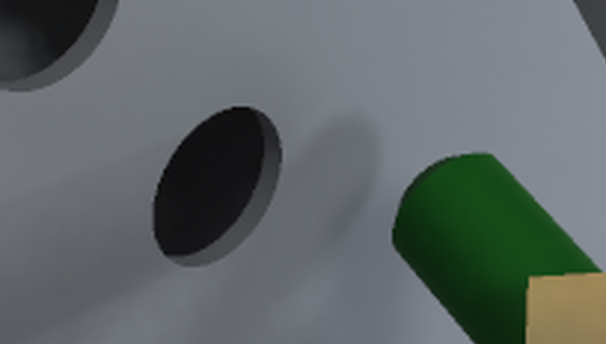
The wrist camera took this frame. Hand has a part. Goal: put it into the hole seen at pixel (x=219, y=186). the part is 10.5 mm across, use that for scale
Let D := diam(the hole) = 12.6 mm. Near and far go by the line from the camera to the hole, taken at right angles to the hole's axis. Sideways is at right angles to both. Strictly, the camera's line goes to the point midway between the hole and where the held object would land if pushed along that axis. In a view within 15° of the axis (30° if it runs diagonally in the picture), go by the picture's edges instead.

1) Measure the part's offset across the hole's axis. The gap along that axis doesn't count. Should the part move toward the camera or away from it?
toward
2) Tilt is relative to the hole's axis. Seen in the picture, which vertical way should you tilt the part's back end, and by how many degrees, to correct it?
Up, 19°
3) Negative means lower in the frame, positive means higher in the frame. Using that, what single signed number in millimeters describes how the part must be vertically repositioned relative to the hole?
-7.1 mm
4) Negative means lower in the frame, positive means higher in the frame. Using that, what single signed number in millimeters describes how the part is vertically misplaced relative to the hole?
+7.1 mm
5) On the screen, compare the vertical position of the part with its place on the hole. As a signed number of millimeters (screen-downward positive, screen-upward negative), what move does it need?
+7.1 mm
